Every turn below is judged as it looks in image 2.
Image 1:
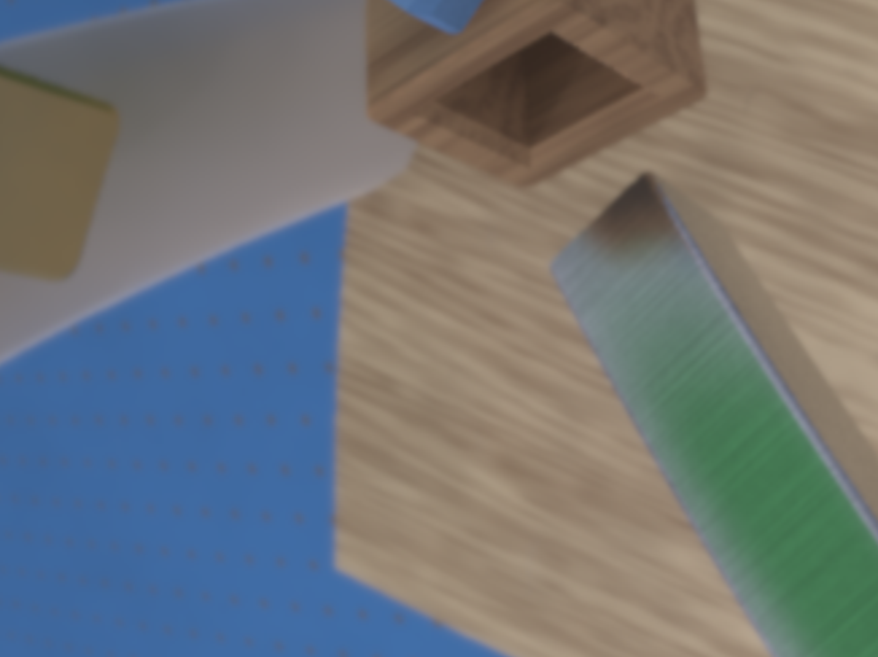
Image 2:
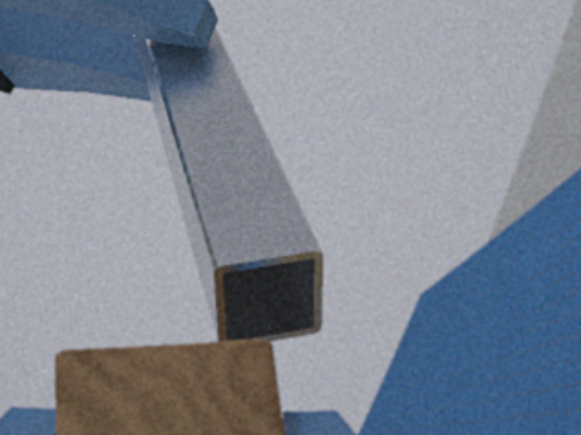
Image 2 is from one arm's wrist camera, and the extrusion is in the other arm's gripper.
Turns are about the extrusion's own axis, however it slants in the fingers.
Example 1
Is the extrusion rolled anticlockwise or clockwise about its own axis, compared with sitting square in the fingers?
clockwise

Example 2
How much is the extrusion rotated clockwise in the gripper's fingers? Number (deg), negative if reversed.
+18

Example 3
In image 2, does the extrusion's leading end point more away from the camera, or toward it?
toward
